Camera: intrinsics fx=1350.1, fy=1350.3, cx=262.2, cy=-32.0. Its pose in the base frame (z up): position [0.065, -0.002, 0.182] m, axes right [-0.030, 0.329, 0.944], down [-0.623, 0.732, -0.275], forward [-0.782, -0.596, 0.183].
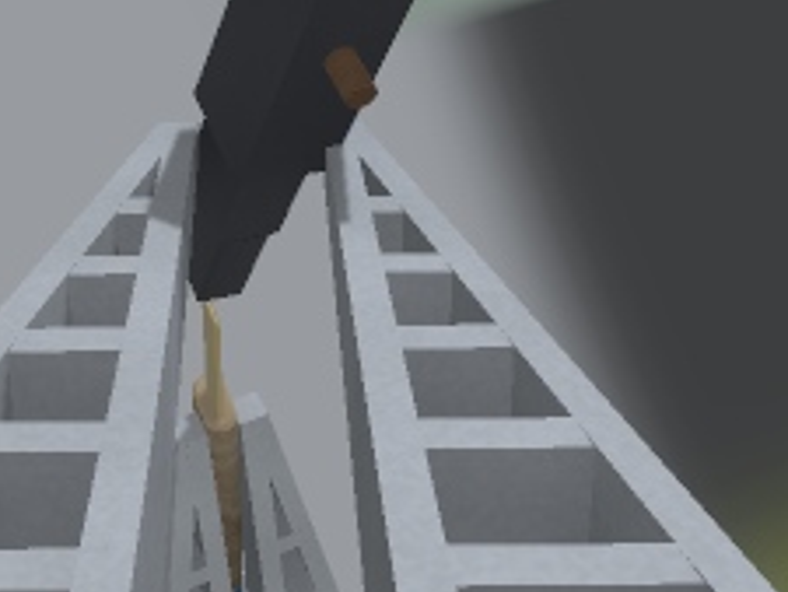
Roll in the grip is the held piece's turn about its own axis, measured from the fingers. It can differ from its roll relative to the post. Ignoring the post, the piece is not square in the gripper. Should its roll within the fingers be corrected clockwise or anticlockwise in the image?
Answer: Clockwise
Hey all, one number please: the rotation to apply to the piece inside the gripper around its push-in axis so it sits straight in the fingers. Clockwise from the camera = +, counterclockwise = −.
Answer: 23°
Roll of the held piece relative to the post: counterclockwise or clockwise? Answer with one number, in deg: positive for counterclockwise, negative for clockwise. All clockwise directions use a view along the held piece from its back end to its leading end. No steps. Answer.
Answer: +2
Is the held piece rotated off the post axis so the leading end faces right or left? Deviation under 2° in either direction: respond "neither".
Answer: Left
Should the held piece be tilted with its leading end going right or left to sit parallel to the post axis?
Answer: Right
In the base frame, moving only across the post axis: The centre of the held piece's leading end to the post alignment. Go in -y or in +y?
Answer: -y
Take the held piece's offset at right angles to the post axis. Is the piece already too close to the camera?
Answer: Yes
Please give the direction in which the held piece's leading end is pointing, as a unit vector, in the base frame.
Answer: [-0.93, 0.08, -0.36]
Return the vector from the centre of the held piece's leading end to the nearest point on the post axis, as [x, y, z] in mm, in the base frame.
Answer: [-1.2, -5.4, 2.0]
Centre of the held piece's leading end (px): (204, 263)
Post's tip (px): (210, 307)
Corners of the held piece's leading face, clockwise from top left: (166, 232), (210, 224), (242, 295), (197, 304)
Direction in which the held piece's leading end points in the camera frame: [-0.29, 0.73, 0.61]
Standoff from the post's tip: 17 mm
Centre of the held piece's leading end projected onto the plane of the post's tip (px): (208, 343)
